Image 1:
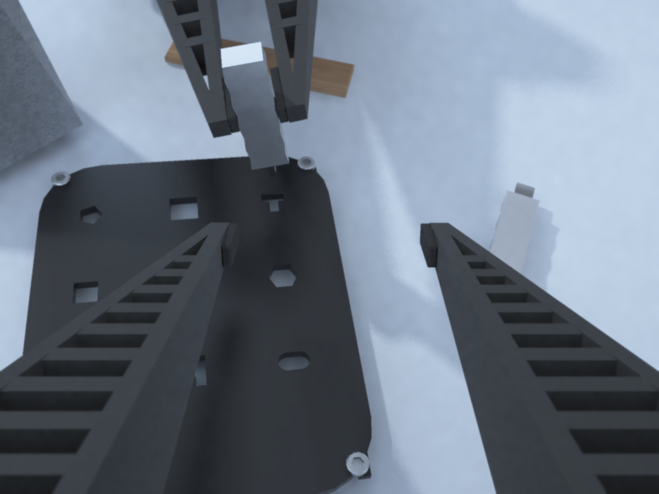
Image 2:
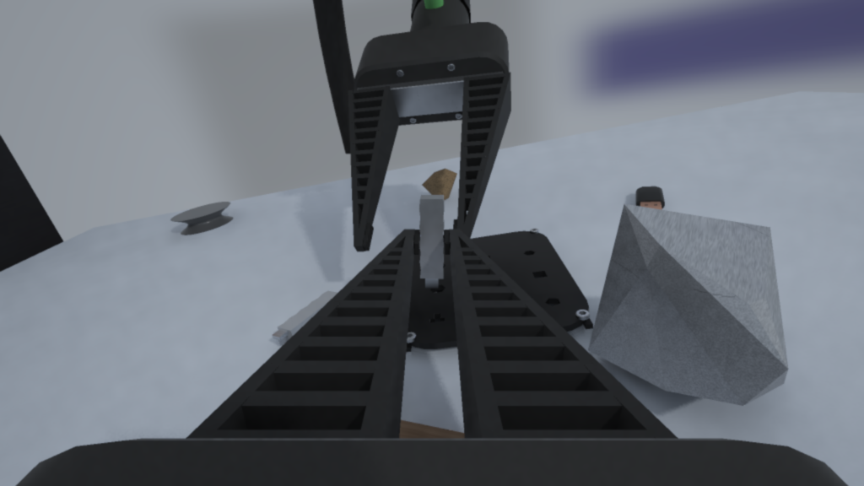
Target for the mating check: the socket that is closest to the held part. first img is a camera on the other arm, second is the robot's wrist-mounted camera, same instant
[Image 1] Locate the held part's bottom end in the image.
[272, 169]
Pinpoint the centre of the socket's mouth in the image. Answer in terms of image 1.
[273, 201]
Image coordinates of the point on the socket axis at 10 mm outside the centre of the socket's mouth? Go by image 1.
[273, 180]
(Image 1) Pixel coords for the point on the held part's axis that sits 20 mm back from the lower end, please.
[259, 119]
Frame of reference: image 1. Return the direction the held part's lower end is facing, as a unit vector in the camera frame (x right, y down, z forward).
[0.10, 0.54, 0.83]
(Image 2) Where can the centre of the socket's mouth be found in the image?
[437, 317]
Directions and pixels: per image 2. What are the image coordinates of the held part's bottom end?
[432, 285]
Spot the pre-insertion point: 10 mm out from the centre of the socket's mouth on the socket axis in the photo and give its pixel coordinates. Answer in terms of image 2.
[433, 299]
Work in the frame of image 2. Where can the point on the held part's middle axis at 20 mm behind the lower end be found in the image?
[432, 244]
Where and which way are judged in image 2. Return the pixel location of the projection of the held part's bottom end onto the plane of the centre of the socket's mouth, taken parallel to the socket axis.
[438, 315]
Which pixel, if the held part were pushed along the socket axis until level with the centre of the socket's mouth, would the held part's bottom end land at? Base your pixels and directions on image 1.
[272, 205]
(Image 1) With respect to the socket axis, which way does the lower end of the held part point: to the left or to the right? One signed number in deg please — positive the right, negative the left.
10
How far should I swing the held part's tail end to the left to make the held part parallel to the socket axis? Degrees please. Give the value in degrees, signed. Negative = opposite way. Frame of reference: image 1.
-10
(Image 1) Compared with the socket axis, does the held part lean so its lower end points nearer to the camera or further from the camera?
further
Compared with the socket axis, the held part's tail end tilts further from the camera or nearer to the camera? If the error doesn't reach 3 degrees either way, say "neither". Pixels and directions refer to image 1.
neither
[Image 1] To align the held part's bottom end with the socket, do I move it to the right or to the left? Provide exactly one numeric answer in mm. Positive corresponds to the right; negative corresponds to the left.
0.3
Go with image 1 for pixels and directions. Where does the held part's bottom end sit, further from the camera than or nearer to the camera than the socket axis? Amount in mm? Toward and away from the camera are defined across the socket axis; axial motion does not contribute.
1.4 mm nearer
